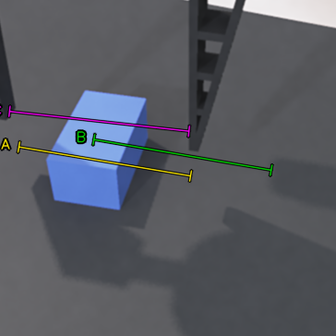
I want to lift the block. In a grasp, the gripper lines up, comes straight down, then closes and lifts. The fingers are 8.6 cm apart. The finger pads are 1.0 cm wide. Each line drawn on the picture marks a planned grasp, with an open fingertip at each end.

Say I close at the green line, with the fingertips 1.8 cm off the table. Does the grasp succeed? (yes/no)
no
